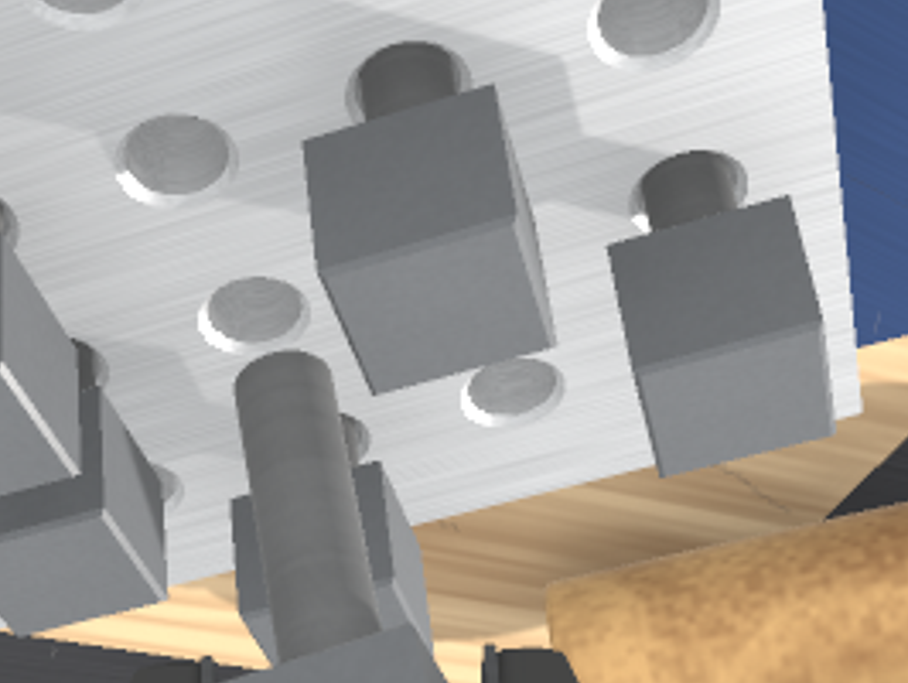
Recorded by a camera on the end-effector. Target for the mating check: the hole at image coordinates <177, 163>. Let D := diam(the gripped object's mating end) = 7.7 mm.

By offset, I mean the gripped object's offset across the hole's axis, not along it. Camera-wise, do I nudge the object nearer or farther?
farther

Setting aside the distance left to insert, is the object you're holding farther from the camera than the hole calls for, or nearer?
Nearer

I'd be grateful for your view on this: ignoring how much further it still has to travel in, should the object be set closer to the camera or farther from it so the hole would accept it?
farther

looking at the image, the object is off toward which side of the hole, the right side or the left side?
the right side

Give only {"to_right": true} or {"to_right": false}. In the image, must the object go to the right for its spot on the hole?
{"to_right": false}

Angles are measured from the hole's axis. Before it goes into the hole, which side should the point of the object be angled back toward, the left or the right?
It should be angled back toward the right.
